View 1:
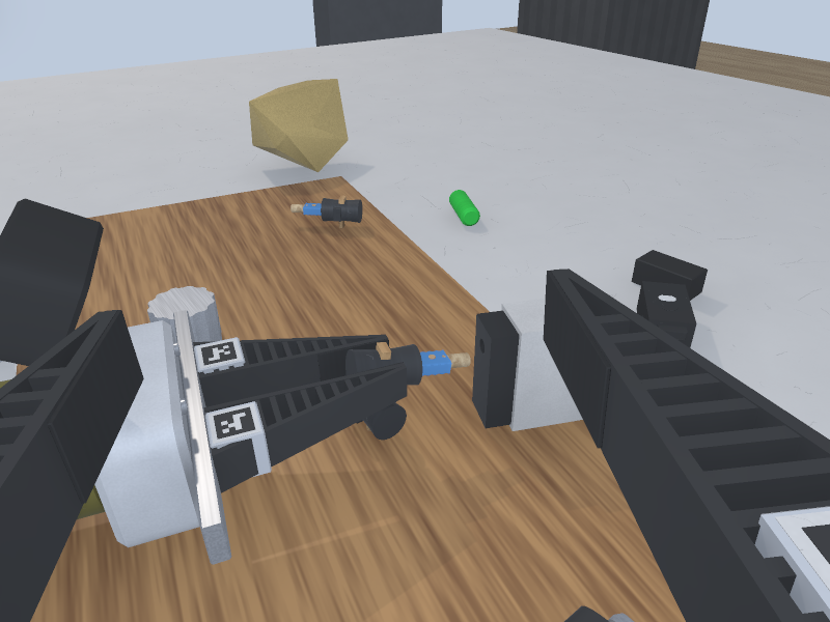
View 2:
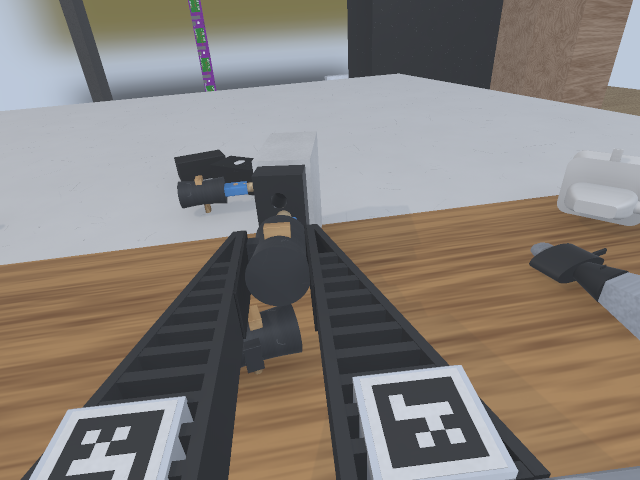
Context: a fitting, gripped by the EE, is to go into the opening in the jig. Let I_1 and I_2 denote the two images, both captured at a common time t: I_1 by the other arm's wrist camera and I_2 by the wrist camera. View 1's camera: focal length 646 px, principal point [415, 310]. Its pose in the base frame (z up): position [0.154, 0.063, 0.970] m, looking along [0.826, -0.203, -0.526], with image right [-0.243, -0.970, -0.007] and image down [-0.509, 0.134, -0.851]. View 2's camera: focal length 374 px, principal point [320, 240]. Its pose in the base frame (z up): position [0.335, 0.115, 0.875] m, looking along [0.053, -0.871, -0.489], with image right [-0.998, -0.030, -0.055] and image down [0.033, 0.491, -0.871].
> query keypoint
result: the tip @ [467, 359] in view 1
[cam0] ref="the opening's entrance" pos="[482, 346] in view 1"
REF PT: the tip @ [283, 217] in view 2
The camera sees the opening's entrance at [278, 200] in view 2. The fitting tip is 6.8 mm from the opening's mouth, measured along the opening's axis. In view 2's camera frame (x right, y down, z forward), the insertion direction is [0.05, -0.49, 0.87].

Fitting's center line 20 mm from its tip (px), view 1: [421, 364]
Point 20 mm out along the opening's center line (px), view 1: [434, 352]
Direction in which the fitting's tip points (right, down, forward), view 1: [0.93, -0.06, 0.36]
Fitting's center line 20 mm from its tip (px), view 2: [282, 236]
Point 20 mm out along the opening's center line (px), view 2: [270, 225]
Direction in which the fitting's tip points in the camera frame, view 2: [-0.06, -0.36, 0.93]
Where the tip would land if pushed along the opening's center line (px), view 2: [286, 209]
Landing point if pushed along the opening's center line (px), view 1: [483, 357]

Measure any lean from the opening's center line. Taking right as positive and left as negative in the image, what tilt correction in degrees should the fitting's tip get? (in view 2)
3.2°

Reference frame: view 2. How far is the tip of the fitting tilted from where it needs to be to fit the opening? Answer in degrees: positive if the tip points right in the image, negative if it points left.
-3.2°

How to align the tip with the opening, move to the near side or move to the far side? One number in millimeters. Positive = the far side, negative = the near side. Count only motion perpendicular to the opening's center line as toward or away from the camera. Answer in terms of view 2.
-2.6

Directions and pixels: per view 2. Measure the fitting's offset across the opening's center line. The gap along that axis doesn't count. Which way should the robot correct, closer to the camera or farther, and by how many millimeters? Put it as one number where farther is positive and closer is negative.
-2.6 mm

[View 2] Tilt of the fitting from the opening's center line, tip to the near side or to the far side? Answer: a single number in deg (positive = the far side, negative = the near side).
10.3

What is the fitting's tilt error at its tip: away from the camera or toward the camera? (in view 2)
The tip is off by 10.3° away from the camera.
